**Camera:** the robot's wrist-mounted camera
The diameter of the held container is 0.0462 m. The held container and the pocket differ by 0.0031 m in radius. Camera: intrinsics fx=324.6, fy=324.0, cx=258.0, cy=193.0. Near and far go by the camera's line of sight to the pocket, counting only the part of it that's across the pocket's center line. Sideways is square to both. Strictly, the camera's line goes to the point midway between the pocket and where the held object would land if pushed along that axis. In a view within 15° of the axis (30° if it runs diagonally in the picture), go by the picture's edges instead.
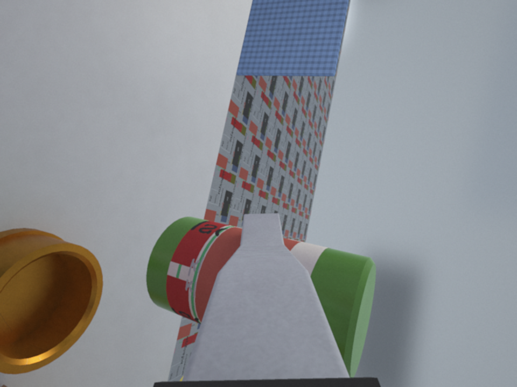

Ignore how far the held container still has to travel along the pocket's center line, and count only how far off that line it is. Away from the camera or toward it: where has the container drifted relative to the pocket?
Away from it
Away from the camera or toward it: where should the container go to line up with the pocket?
Toward it
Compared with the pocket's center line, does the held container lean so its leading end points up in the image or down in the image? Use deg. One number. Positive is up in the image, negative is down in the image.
2
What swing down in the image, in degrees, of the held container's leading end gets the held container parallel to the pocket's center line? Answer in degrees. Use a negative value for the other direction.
2
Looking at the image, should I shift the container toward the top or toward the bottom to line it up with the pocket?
Shift it toward the bottom of the image.
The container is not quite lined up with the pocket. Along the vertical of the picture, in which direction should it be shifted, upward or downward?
Downward
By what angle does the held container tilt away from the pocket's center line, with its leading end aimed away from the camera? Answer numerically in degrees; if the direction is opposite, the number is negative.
4
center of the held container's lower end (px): (178, 260)
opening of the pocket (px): (50, 305)
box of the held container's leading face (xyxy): [146, 219, 204, 303]
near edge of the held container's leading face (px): (153, 247)
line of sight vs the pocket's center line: 42°
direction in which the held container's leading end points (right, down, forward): [-0.88, -0.15, 0.45]
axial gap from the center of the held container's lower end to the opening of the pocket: 0.0577 m
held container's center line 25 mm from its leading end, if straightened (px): (222, 272)
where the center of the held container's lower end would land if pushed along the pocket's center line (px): (95, 238)
